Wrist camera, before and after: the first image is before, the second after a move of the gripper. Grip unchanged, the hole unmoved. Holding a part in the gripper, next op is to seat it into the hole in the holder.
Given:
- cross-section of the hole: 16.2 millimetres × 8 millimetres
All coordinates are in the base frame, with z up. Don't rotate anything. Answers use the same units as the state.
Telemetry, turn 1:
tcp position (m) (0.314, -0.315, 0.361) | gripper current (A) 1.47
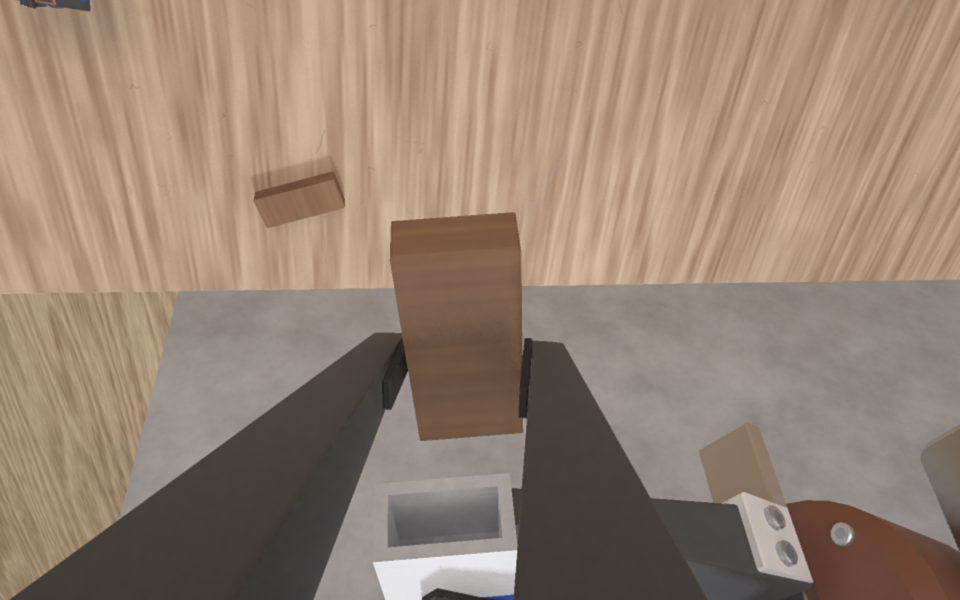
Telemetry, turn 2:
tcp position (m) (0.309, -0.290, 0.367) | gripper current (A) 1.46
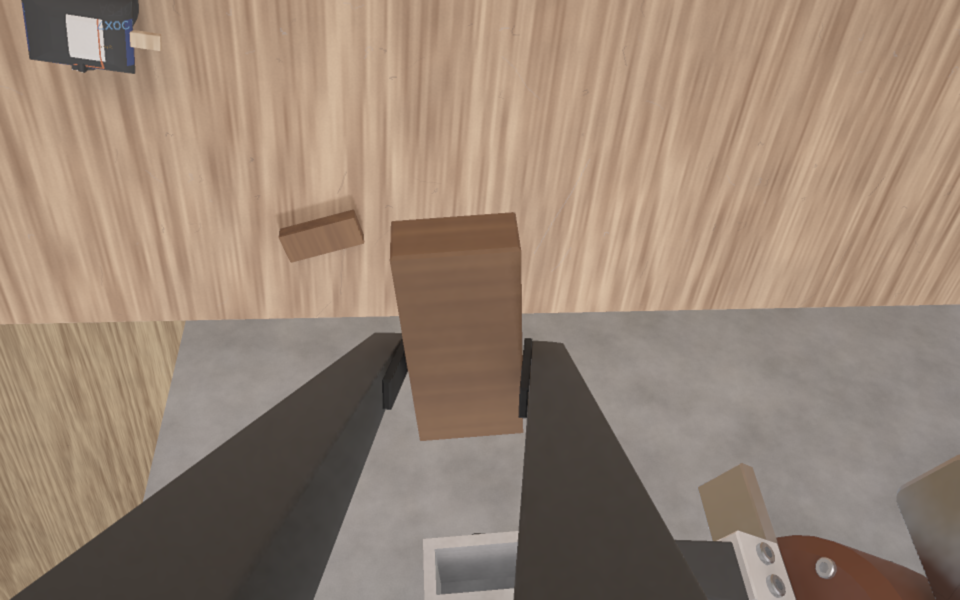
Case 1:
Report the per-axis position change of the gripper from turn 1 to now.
(-0.005, 0.025, 0.006)
